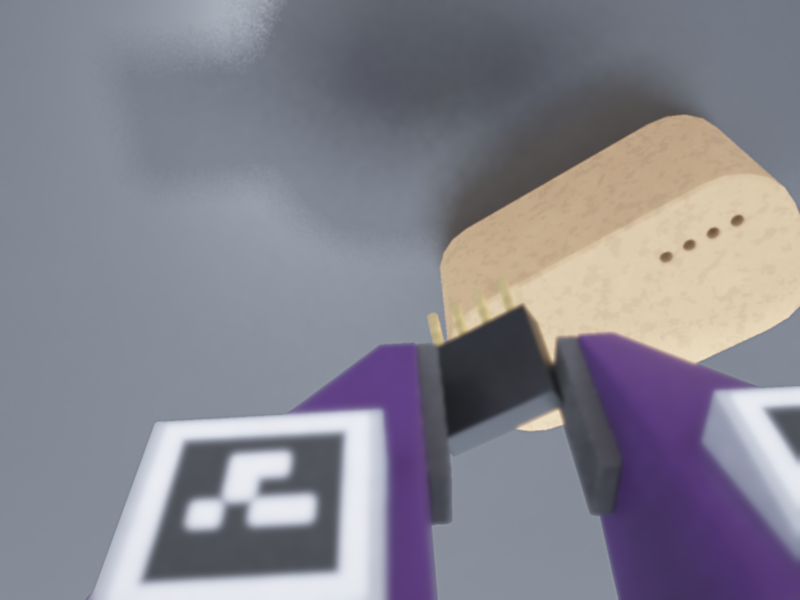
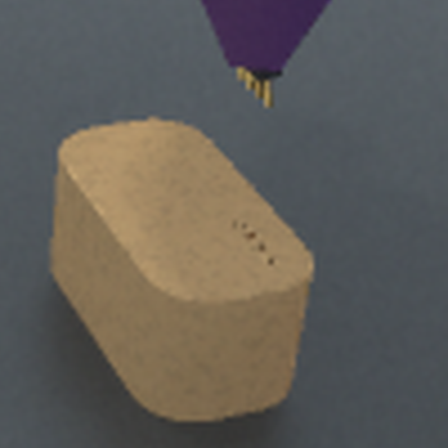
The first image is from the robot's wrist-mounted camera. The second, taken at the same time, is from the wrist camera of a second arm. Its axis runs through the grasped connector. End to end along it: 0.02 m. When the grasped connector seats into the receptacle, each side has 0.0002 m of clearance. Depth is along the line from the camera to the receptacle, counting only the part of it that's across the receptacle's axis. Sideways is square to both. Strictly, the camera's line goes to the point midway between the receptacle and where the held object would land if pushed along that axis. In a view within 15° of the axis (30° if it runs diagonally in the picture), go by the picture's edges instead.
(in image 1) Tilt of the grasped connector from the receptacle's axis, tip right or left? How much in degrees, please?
Left, 1°
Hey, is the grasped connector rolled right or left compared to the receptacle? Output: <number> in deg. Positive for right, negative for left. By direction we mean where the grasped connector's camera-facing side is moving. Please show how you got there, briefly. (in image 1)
Across its tip, its midline runs from [428, 318] to [504, 279]
Matched to the receptacle, that would run from [428, 318] to [504, 278]
So it's rolled about 1° right
=> 1
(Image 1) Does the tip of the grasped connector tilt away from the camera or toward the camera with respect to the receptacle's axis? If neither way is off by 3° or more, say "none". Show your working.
Tip at [466, 299]
20 mm back along its center line: [501, 423]
If it were straight, that would be at [481, 396]
The difference has a component of 36.9 px away from the camera
At about 7.0 px/mm, that's 36.9 / 7.0 = 5.3 mm
Its rear end leans asin(5.3 / 20) = 15° that way, so its tip points toward the camera
=> Toward
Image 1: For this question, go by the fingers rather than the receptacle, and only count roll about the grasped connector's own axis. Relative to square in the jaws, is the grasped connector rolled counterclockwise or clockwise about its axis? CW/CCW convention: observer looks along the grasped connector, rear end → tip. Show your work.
Across its tip, its midline runs from [428, 318] to [504, 279]
Square in the fingers, that would run from [422, 304] to [509, 293]
So it's rolled about 29° counterclockwise
=> Counterclockwise
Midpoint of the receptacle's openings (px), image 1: [701, 239]
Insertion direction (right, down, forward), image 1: [-0.01, -0.54, 0.84]
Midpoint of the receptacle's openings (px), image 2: [254, 241]
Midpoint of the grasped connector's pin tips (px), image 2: [256, 92]
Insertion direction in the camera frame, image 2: [-0.01, 0.83, 0.56]
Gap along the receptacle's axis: 8.8 mm
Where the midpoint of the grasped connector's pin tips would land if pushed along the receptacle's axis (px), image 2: [249, 134]
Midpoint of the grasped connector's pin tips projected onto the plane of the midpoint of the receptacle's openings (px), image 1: [460, 266]
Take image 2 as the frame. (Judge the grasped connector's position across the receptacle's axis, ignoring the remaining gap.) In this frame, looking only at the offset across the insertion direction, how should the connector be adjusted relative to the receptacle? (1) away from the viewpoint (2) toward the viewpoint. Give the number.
2
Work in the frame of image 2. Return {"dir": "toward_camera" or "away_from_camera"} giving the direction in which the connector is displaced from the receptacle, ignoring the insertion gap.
{"dir": "away_from_camera"}
